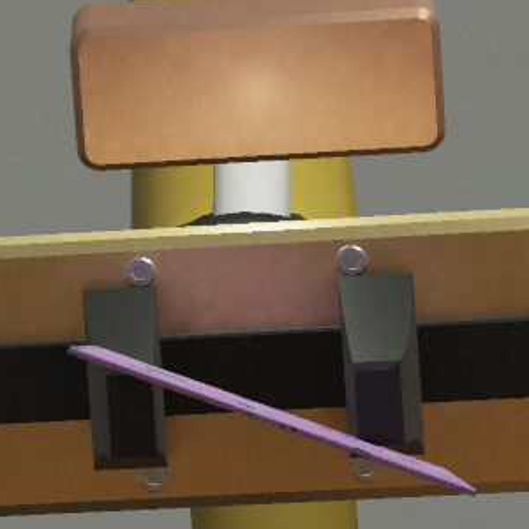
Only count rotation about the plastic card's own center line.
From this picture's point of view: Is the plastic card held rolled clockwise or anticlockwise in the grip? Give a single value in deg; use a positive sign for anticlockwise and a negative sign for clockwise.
-22

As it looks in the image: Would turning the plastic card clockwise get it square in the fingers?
no
